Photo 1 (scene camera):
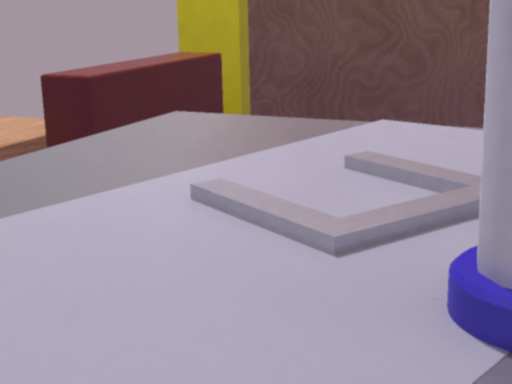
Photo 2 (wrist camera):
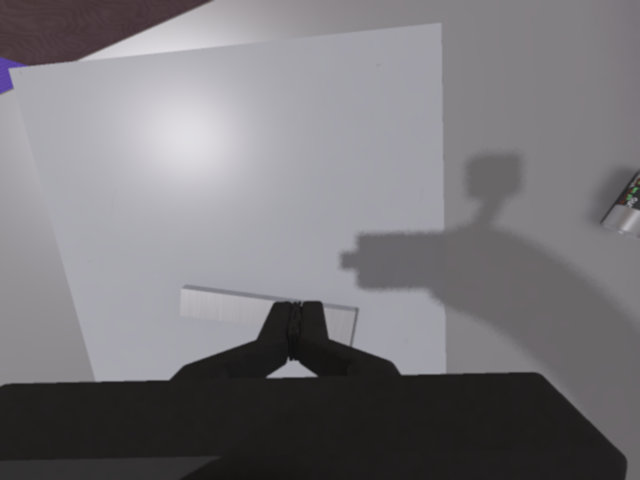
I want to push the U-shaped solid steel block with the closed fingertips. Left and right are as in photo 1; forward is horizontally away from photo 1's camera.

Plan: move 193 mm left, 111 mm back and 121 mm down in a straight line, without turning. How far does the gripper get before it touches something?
All the way
